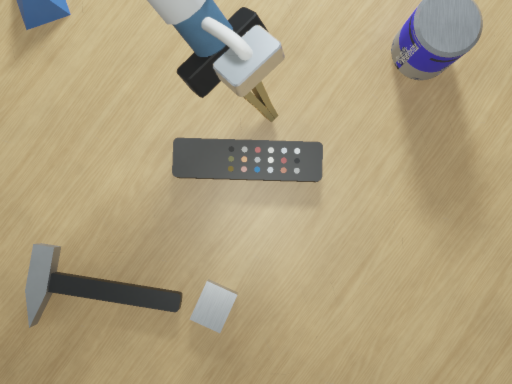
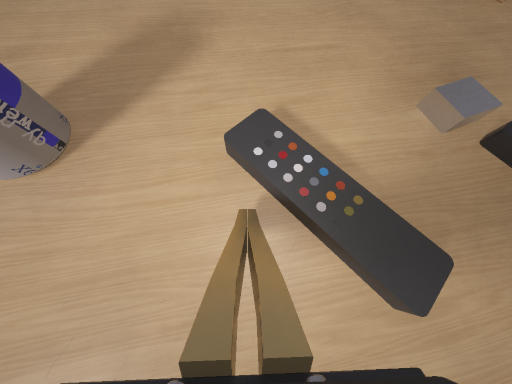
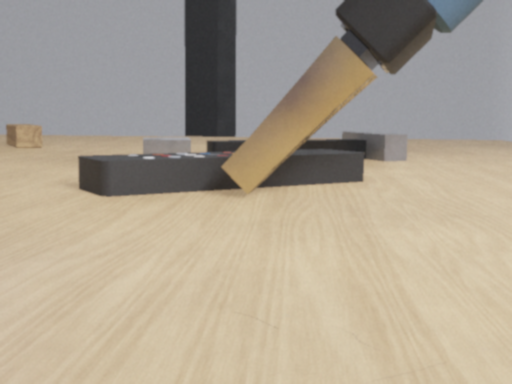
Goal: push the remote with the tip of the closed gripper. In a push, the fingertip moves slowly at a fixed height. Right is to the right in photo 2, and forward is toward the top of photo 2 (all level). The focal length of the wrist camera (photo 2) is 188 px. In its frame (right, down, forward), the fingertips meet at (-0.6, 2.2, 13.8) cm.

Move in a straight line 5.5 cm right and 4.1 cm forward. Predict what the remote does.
It slides, and turns clockwise by about 25° (seen from above).

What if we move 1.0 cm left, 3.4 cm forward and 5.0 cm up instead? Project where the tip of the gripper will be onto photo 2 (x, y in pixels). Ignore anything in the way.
(230, 140)

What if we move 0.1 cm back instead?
(247, 222)
